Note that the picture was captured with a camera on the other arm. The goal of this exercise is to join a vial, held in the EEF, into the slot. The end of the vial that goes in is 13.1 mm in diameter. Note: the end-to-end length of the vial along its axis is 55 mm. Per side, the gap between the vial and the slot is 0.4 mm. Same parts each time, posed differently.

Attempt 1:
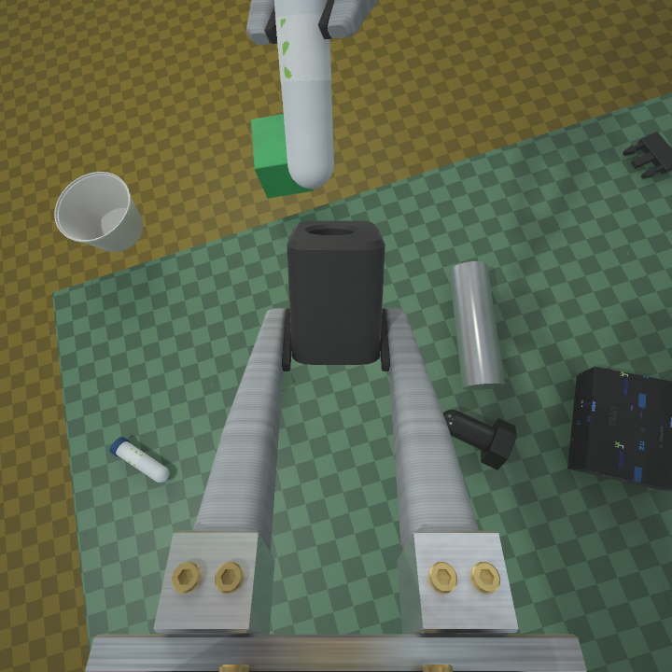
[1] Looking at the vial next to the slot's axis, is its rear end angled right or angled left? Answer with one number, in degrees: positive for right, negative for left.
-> -2.0
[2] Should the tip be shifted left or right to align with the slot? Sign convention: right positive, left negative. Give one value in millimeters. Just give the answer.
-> +5.5
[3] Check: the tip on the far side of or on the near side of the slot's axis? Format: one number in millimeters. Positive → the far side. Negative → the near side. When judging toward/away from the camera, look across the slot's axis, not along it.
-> +3.0
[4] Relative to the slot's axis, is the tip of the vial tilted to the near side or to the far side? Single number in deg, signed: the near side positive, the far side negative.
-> -4.8
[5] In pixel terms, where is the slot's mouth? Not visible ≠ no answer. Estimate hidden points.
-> (331, 229)
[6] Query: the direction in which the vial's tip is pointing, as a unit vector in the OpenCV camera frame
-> [0.03, 0.86, 0.50]

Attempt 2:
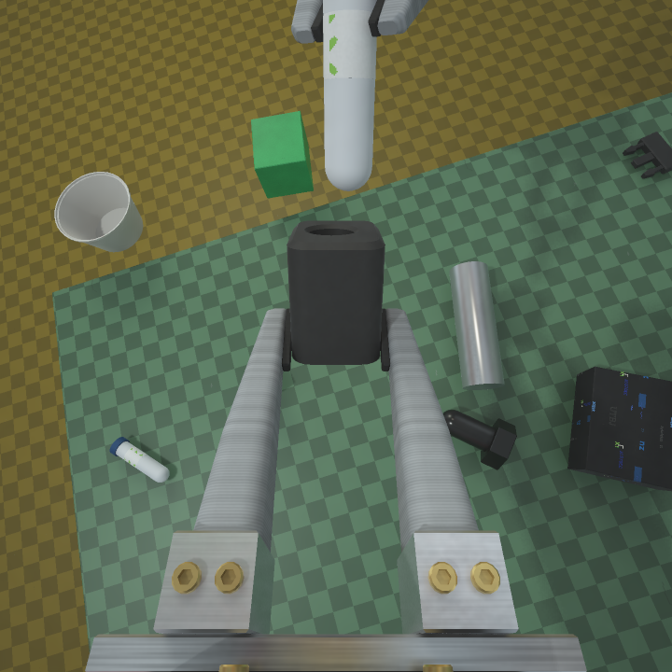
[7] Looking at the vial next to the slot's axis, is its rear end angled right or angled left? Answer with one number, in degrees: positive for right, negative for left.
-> 0.0
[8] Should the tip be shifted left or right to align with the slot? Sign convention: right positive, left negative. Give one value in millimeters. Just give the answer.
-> -4.8
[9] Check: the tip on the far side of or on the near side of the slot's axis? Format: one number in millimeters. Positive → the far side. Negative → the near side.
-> -2.0
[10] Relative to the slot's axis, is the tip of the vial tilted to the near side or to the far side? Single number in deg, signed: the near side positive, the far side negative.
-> 0.0
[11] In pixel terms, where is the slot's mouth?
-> (331, 229)
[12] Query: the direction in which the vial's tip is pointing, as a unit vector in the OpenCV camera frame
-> [0.00, 0.90, 0.43]

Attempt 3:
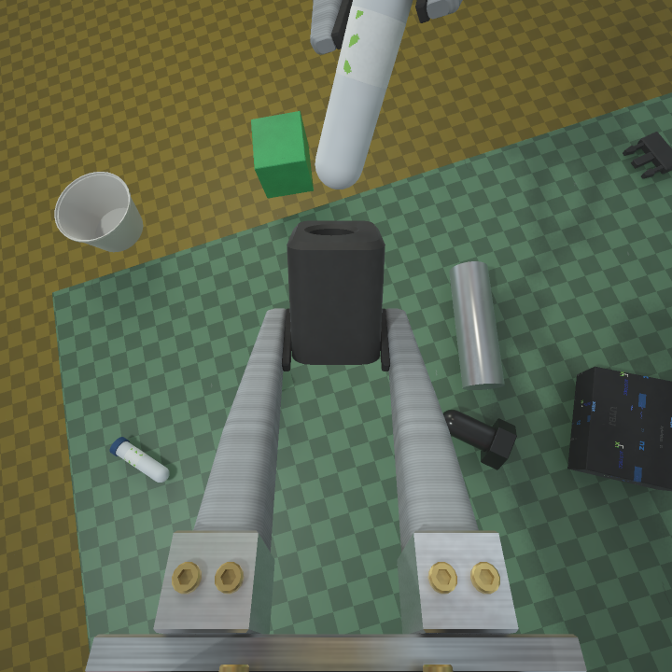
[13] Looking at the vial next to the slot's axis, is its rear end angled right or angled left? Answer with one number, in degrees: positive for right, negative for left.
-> +15.4
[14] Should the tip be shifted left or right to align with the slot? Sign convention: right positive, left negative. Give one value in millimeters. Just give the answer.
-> -0.5
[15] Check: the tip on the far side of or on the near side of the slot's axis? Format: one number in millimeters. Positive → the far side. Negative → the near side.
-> -2.5
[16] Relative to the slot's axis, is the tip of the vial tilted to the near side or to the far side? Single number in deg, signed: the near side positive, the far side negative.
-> -8.4
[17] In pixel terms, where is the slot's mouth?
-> (331, 229)
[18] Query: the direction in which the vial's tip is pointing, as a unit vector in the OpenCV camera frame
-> [-0.27, 0.80, 0.53]

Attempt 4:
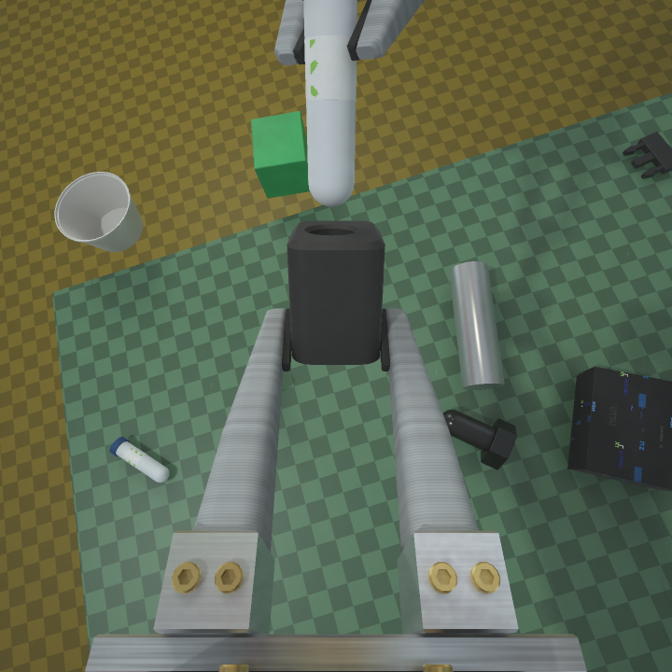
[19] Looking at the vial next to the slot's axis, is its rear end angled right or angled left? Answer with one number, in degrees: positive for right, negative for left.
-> 0.0
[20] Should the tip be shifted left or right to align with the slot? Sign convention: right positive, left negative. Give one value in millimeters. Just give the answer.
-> 0.0
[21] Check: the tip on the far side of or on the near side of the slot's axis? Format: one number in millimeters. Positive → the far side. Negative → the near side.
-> 0.0
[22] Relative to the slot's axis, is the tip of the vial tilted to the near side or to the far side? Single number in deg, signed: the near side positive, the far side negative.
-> 0.0
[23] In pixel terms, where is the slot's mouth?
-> (331, 229)
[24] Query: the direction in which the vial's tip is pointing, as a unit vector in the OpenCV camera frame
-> [0.00, 0.90, 0.43]
